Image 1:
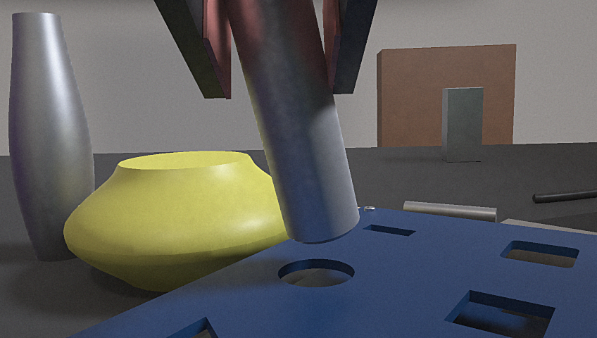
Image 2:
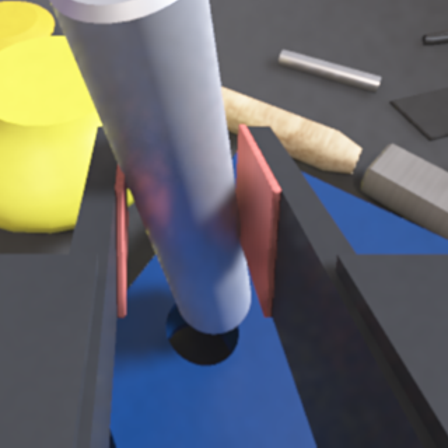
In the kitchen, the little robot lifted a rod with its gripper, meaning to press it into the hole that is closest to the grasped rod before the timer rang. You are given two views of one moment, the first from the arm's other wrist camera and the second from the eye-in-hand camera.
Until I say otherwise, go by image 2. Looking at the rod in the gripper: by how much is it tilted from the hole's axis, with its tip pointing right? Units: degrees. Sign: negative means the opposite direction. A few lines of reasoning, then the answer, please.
Tip at (213,296)
50 mm back along its center line: (184,192)
If it were straight, that would be at (235,155)
The difference has a component of 43.5 px left
At about 5.43 px/mm, that's 43.5 / 5.43 = 8.0 mm
Its upper end leans asin(8.0 / 50) = 9° that way, so its tip points right
Answer: 9
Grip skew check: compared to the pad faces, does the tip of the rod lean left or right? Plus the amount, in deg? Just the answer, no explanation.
right, 12°
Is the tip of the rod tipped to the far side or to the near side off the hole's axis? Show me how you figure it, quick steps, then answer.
Tip at (213,296)
50 mm back along its center line: (184,192)
If it were straight, that would be at (235,155)
The difference has a component of 39.5 px to the near side
At about 4.03 px/mm, that's 39.5 / 4.03 = 9.8 mm
Its upper end leans asin(9.8 / 50) = 11° that way, so its tip points to the far side
Answer: far side
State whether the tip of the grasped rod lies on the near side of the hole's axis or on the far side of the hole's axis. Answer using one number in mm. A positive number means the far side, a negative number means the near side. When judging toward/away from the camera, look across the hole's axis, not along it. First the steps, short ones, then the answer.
Image 2: tip at (213,296), hole at (202,327)
Image 1: tip at (323,228), hole at (316,271)
Let g be the gap along the axis, d the offset away from image 2's camera, and s the offset to the right in image 2
s ≈ 1.6 mm
In image 2 it looks 7.6 mm out along the axis: 0.46 g + 0.89 d - 0.01 s = 7.6
In image 1 it looks 10.5 mm out along the axis: 0.93 g + 0.35 d - 0.08 s = 10.5
Solving: g = 10.2 mm, d = 3.3 mm
Answer: 3.3
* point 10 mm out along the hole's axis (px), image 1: (315,232)
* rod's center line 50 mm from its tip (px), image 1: (273,21)
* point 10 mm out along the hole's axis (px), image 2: (205,307)
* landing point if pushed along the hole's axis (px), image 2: (210,317)
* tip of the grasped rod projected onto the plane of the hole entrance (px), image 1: (324,267)
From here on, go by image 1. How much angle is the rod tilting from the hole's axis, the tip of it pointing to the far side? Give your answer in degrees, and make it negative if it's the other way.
9
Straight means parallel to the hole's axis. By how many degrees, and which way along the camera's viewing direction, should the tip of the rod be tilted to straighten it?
9° toward the camera
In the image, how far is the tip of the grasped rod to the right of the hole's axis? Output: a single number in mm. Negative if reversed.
2.2
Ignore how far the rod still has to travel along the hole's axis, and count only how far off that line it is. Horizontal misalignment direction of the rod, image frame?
right
